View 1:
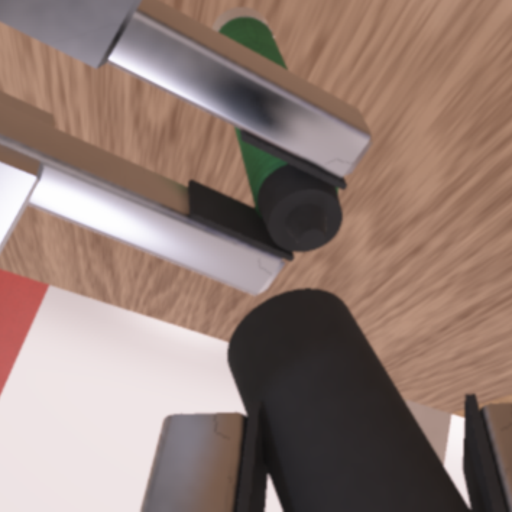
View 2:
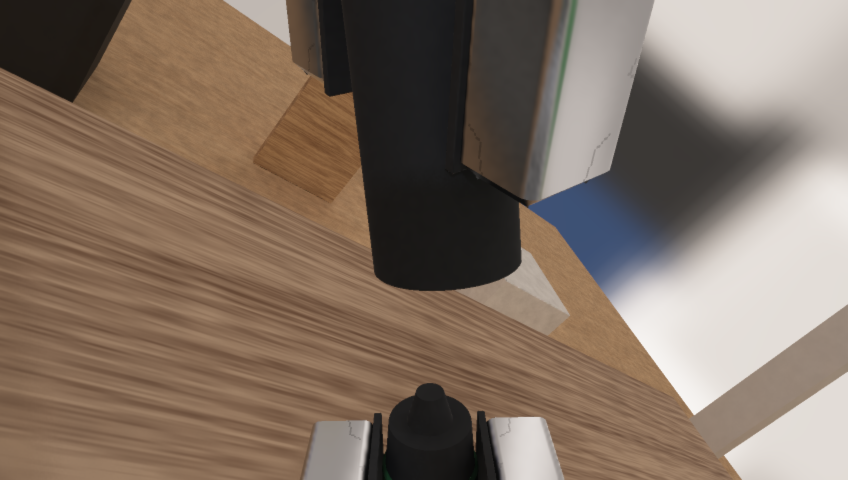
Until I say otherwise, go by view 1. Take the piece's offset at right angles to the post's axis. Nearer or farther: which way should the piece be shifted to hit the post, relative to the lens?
Farther
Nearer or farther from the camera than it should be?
nearer
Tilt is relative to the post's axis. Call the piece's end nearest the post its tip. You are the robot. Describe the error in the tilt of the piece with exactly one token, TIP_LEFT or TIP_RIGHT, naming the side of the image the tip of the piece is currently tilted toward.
TIP_LEFT
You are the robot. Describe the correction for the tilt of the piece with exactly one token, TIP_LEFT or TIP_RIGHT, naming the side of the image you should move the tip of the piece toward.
TIP_RIGHT
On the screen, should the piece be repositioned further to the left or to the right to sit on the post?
It should be repositioned further to the right.
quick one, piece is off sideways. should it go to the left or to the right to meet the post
to the right
